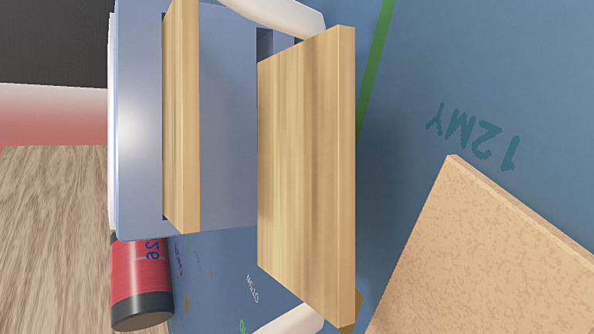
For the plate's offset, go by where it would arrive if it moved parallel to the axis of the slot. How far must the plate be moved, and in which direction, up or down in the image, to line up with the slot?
14 mm up
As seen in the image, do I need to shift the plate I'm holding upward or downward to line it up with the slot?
upward
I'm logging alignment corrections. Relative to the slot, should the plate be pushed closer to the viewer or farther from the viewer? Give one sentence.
It should be pushed farther from the viewer.
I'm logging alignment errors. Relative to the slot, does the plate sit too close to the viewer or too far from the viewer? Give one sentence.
It sits too close to the viewer.
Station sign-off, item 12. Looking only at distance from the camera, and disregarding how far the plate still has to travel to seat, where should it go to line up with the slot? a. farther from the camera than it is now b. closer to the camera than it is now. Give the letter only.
a
